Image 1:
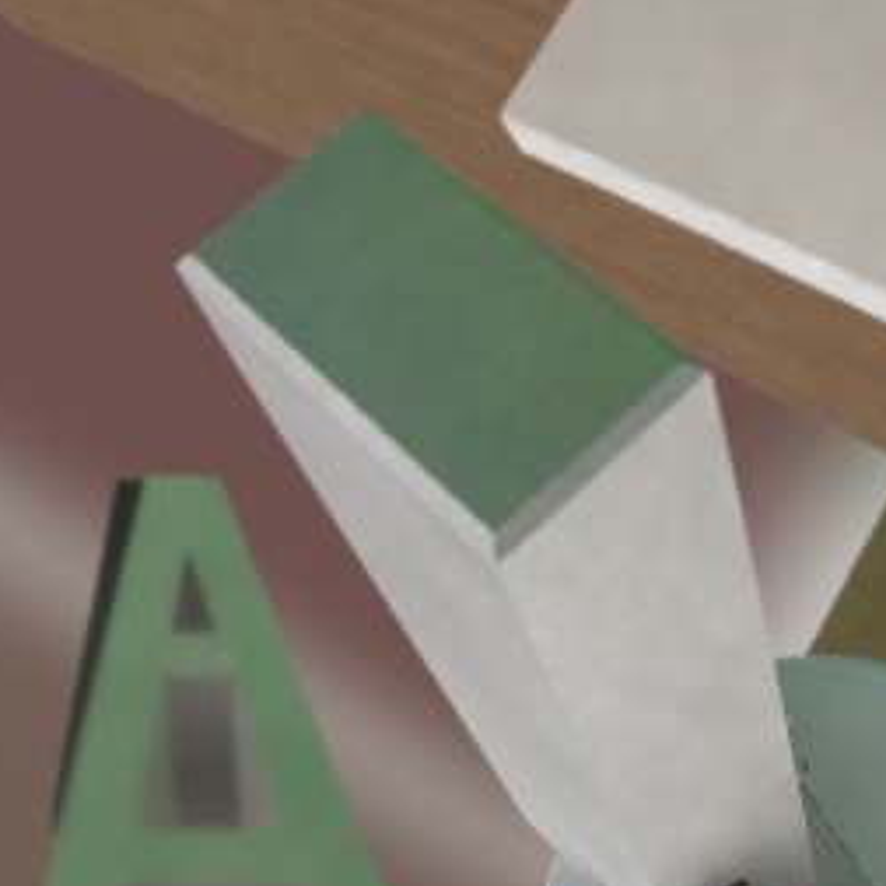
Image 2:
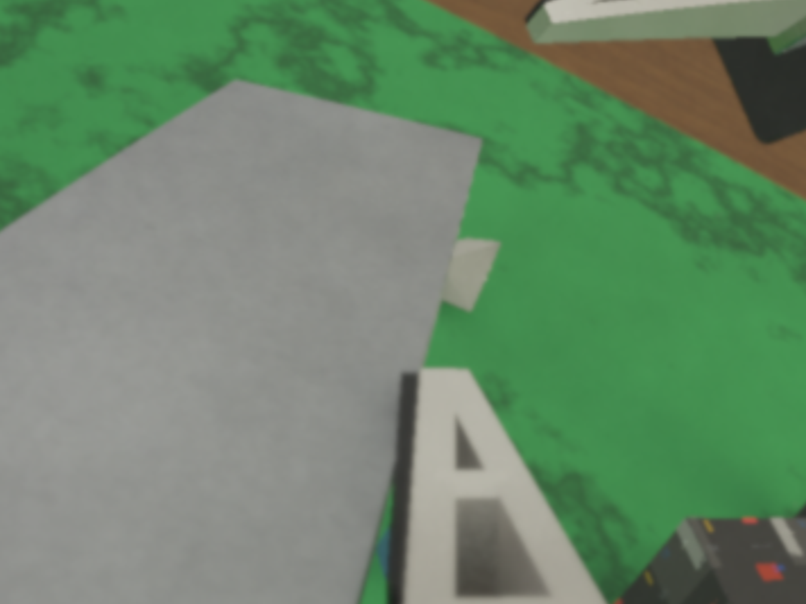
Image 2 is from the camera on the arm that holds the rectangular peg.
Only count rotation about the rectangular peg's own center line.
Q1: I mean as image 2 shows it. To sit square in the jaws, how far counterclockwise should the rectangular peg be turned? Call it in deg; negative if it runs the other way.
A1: +14
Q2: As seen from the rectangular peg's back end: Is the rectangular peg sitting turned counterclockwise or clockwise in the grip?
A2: Clockwise
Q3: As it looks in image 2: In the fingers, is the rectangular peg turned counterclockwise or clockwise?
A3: Clockwise
